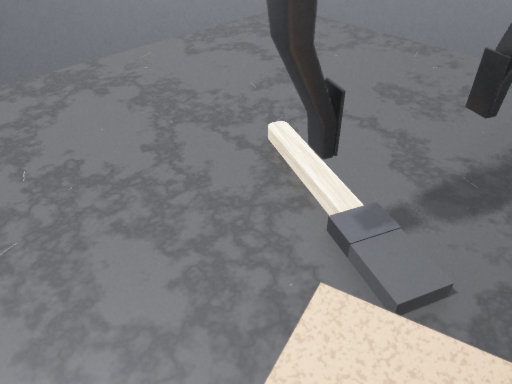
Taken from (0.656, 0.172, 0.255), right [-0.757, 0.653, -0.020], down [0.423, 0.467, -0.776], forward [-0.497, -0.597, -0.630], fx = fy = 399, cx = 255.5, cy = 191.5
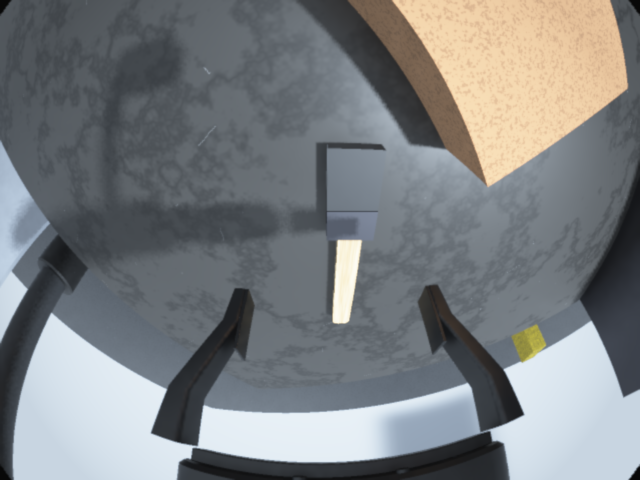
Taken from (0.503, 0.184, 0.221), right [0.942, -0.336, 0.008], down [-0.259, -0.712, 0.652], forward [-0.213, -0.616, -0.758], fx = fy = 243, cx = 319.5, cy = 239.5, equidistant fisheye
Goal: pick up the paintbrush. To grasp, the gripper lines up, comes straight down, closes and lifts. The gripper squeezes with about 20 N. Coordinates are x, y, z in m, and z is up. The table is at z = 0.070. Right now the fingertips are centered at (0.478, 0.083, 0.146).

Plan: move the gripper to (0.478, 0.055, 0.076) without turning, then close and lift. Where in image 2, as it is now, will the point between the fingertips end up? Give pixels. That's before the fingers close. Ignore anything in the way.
(343, 245)

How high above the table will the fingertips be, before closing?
0.006 m

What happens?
It's held firmly, and lifts cleanly.
